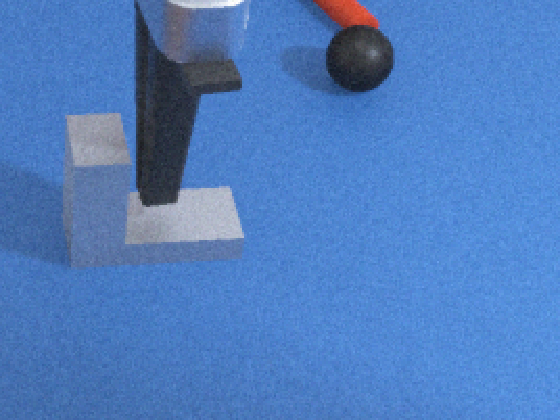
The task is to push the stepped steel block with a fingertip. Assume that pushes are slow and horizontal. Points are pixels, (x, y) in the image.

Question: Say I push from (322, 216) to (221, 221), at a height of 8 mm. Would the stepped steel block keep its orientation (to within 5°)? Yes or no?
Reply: Yes
